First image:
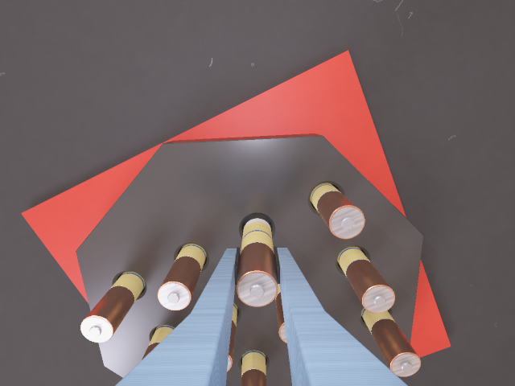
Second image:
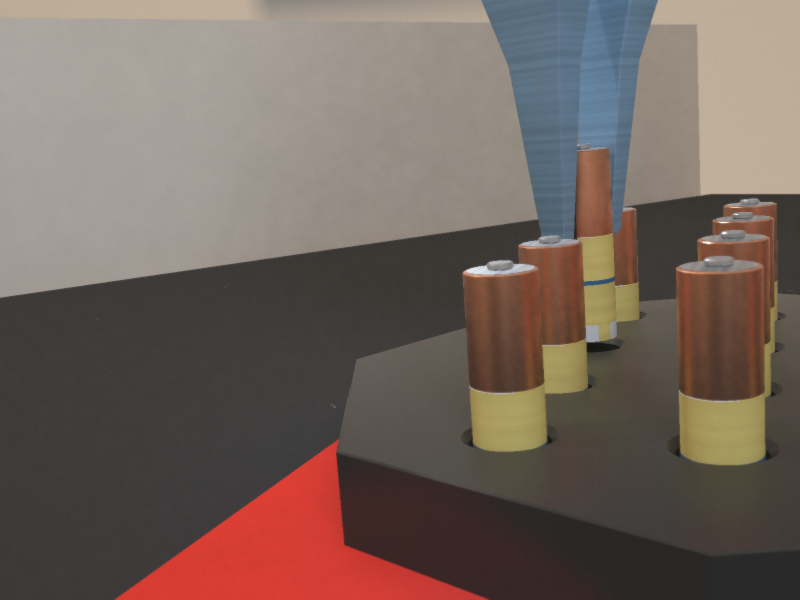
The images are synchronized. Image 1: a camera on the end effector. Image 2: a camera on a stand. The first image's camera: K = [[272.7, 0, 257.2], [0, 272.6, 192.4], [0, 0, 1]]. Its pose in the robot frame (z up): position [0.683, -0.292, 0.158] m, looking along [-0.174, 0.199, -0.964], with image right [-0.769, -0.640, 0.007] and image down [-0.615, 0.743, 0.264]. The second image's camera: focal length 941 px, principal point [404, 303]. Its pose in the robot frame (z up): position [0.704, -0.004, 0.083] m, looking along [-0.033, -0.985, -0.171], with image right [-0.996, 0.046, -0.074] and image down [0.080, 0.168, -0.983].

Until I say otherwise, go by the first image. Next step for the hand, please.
It's lined up and straight, so push it straight in.
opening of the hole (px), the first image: [257, 229]
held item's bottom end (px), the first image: [257, 231]
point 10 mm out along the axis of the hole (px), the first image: [257, 237]
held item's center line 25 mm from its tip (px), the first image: [257, 254]
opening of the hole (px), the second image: [590, 344]
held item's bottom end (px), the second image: [589, 337]
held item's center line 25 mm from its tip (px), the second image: [585, 245]
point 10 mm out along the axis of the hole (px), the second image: [588, 307]
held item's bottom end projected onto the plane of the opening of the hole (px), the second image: [590, 344]
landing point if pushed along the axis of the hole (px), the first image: [257, 229]
